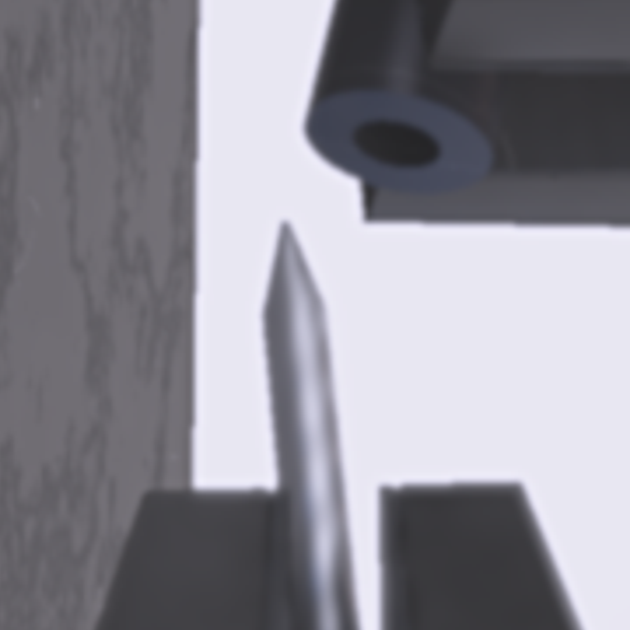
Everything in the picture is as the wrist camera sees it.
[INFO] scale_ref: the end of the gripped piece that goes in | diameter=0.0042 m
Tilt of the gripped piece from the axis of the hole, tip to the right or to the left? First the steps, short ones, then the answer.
Tip at (285,222)
20 mm back along its center line: (315,519)
If it were straight, that would be at (215,509)
The difference has a component of 99.3 px to the right
At about 16.47 px/mm, that's 99.3 / 16.47 = 6.0 mm
Its back end leans asin(6.0 / 20) = 17° that way, so its tip points to the left
Final answer: Left

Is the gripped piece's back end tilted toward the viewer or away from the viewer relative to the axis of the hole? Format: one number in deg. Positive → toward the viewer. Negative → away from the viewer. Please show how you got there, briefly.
If it were straight, the gripped piece would be seen about 63° from end-on
It's seen about 65° from end-on
Its back end leans 65 - 63 = 2° away from the viewer, so its tip points toward the viewer
Final answer: -2

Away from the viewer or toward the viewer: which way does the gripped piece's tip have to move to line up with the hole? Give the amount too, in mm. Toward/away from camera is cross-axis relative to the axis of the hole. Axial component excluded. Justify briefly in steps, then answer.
Tip at (285,222), hole at (396,144)
Gap along the axis ≈ 8.5 mm
Pushed straight in, it lands at (312,112)
Its miss has a component of 12.2 px toward the viewer
Scale that way ≈ 7.5 px/mm
Offset = 12.2 / 7.5 = 1.6 mm
Final answer: 1.6 mm away

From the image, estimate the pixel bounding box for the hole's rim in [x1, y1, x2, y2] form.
[352, 119, 441, 168]

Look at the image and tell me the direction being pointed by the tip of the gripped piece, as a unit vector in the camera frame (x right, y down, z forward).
[-0.11, -0.92, 0.37]
